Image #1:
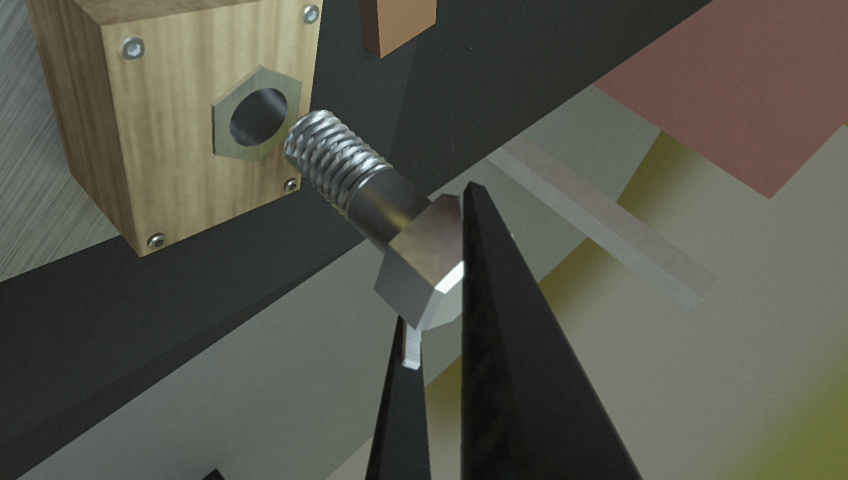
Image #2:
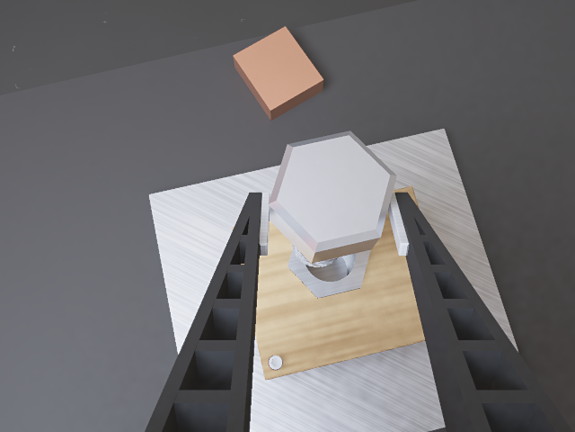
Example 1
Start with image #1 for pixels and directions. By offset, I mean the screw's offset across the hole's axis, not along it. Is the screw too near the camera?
Yes
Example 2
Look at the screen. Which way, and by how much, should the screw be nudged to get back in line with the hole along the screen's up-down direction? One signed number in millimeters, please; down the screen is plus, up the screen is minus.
+6 mm
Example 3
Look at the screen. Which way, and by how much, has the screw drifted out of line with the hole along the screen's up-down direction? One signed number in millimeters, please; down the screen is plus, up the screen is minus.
-6 mm
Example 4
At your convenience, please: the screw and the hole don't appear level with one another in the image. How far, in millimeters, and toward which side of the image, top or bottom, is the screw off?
Toward the top, 6 mm
